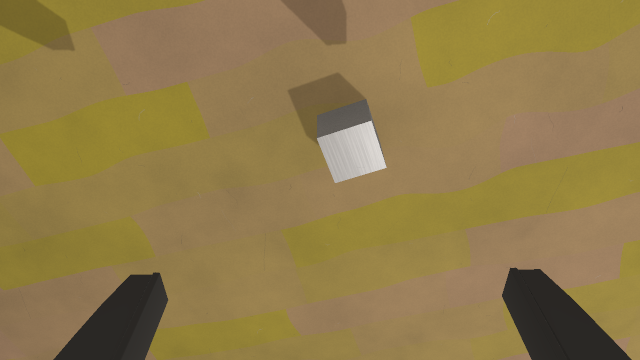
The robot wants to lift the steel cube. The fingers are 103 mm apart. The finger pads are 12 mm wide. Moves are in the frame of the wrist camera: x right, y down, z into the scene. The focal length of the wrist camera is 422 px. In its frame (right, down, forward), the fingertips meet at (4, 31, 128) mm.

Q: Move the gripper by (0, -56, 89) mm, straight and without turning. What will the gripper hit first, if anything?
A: The table

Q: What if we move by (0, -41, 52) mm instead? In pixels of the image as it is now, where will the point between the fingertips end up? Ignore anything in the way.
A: (329, 156)

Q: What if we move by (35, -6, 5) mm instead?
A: (445, 261)
